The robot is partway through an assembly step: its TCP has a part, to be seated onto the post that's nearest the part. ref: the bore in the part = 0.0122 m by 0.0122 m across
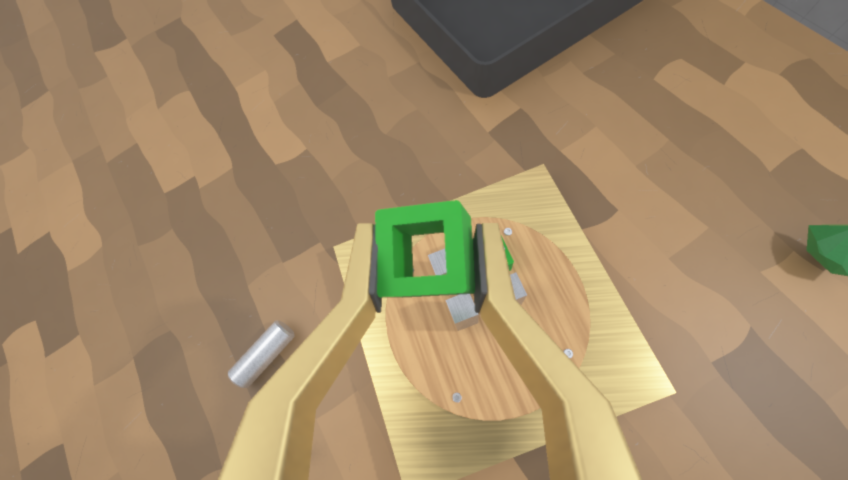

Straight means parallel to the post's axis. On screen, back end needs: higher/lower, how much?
Higher, 11°
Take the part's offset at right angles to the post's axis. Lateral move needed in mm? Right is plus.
4.0 mm
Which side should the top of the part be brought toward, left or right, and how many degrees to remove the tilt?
Right, 8°
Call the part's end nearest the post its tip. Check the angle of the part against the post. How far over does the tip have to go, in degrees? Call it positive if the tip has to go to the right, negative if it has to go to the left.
-8°
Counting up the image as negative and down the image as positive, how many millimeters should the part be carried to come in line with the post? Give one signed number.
-1.2 mm
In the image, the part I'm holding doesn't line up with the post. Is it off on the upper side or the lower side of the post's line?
lower
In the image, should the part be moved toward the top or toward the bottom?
Top
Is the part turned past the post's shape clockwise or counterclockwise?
clockwise
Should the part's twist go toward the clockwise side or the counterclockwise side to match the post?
counterclockwise
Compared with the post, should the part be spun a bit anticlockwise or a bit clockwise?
anticlockwise
